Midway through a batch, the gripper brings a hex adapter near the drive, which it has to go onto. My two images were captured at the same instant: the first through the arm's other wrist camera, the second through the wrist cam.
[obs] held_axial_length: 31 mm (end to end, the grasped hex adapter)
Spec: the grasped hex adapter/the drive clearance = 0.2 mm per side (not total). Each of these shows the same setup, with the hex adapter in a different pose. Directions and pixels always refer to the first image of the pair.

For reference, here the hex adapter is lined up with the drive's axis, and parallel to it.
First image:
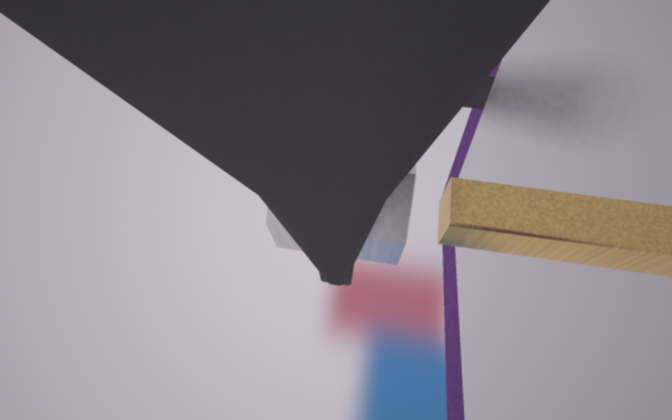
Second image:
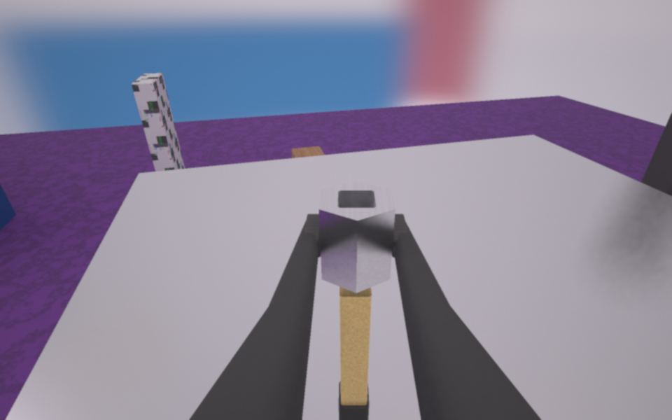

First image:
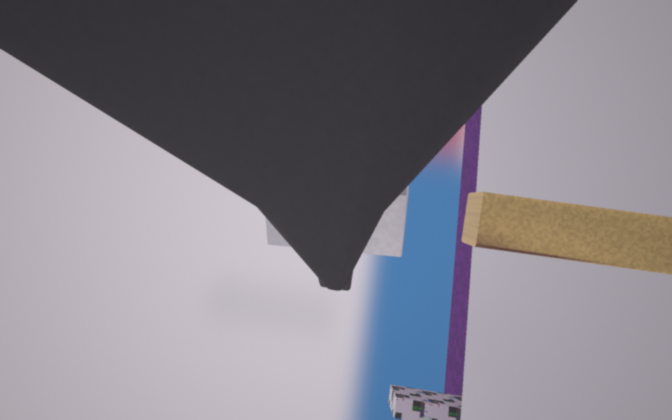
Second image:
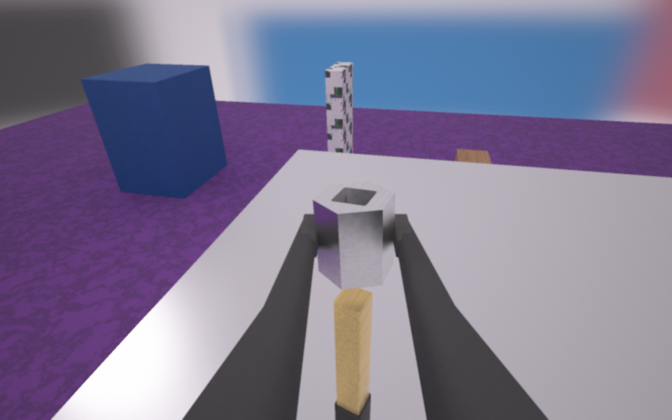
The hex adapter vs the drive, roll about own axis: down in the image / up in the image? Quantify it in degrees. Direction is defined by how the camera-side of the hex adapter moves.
Up, 5°
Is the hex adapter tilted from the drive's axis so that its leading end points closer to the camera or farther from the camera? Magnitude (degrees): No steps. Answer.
Closer, 3°
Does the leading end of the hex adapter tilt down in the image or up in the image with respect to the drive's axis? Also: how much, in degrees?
Up, 3°
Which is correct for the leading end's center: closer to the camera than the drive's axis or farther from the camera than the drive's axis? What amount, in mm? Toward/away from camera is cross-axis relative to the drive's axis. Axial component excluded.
0 mm
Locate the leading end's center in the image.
[404, 202]
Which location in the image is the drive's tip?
[471, 218]
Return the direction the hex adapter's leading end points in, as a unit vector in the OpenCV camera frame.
[0.99, 0.08, -0.11]

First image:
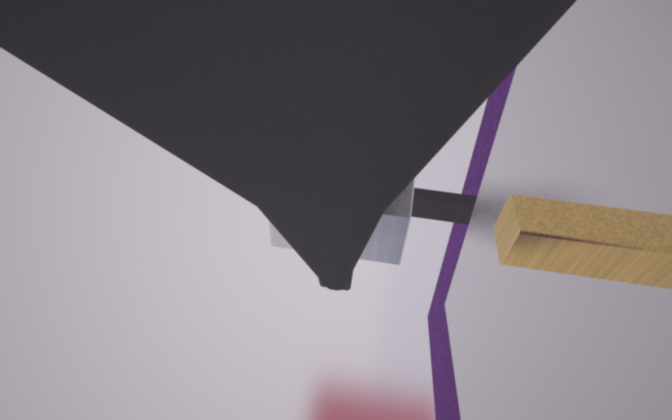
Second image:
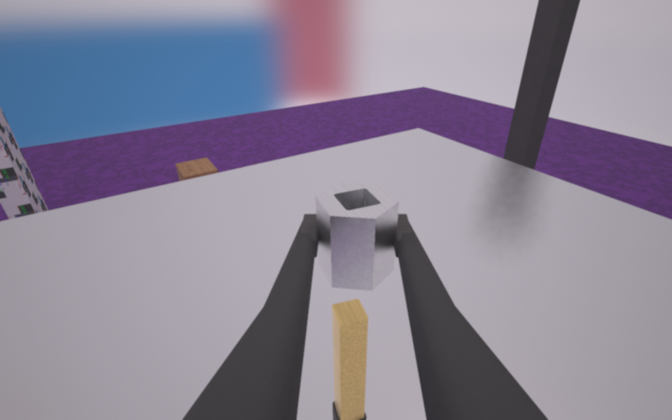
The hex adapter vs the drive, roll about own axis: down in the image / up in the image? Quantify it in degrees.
Up, 5°
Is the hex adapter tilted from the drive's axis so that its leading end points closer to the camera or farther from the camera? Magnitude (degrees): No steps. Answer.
0°
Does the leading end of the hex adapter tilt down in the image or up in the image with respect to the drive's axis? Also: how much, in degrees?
0°
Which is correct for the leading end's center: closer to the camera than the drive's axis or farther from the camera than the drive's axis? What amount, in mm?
Farther, 1 mm
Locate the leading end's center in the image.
[406, 205]
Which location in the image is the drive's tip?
[505, 229]
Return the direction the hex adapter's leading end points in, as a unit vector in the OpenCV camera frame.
[0.99, 0.14, -0.07]
